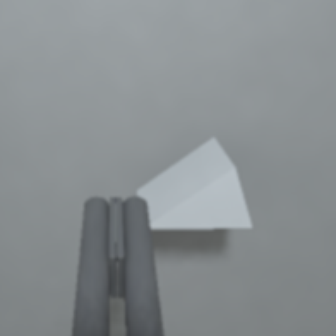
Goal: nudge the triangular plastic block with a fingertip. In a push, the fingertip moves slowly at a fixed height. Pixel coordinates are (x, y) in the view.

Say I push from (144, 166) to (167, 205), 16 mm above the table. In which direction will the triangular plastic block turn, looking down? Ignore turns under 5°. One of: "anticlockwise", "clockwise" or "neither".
anticlockwise
